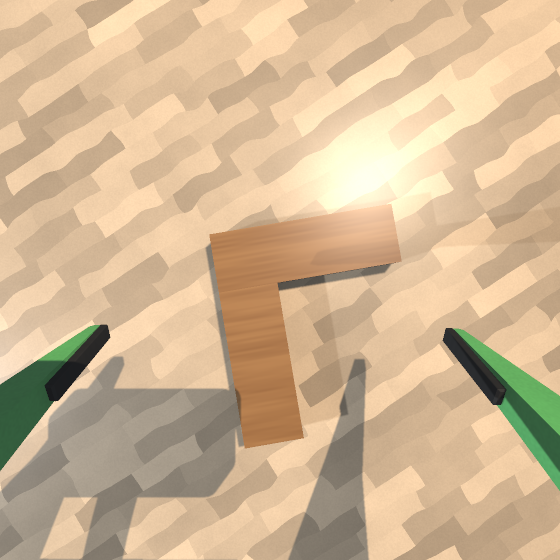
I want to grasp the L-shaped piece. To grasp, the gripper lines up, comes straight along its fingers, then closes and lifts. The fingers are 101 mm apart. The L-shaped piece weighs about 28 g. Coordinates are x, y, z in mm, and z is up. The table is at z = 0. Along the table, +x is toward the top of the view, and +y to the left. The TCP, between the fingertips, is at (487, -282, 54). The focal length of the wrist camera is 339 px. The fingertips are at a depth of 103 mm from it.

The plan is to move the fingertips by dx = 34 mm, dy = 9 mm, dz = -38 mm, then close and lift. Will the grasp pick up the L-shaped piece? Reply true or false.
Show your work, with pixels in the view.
Open fingertips: (134, 236) and (376, 239)
Their height above the table: 15 mm
Way in: clear.
Between the pads: nothing. They close 2 mm short of it.
Answer: false
